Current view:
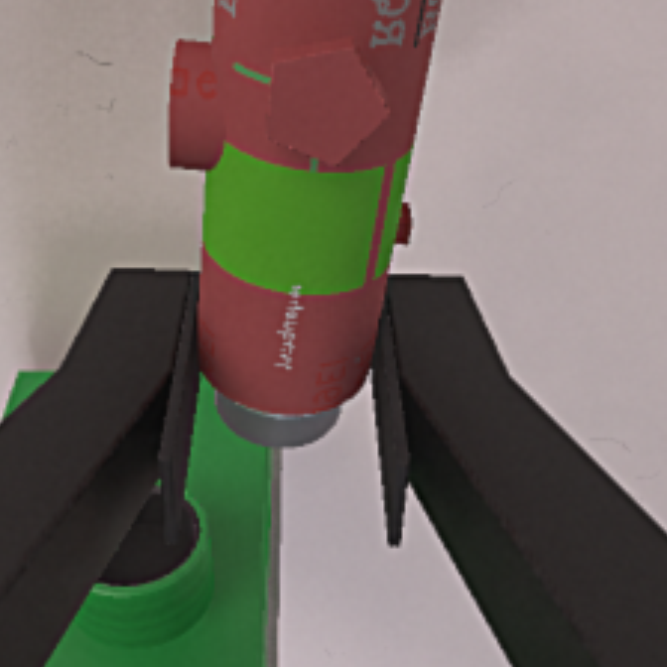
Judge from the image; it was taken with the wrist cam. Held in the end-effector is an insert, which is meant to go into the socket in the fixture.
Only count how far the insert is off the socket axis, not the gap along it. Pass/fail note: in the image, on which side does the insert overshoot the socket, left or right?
Right
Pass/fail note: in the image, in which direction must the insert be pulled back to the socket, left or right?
Left
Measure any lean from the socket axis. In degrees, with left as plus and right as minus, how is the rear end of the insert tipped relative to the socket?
-6°
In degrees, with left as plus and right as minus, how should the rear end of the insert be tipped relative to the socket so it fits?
+6°
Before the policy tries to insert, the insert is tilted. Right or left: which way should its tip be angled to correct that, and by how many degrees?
Right, 6 degrees
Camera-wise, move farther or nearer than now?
Farther
